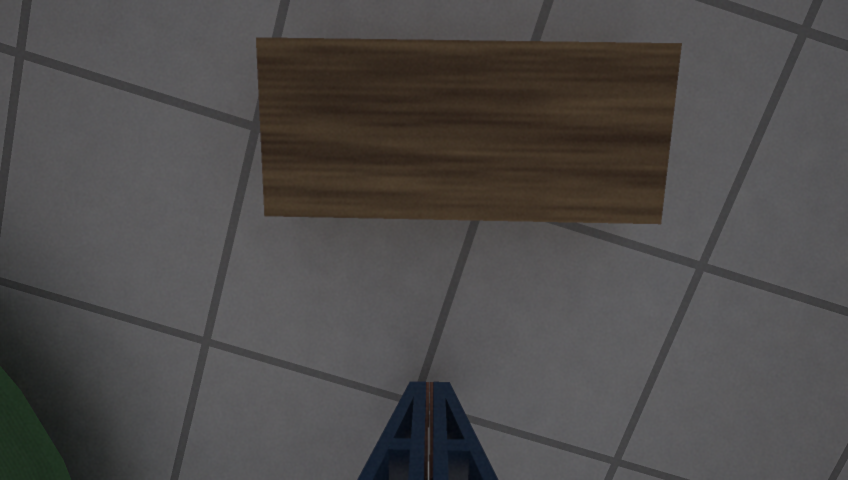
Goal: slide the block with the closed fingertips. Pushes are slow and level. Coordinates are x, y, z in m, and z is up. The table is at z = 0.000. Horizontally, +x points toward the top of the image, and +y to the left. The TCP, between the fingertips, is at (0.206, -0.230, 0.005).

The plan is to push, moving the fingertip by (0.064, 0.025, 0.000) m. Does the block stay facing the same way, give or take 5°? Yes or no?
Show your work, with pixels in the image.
The push goes from (429, 396) to (315, 131).
In the image, it goes mostly up.
The center of mass is at (461, 135).
The push's line passes left of the center of mass.
Pushing up, left of the center of mass, turns it clockwise.
Answer: No
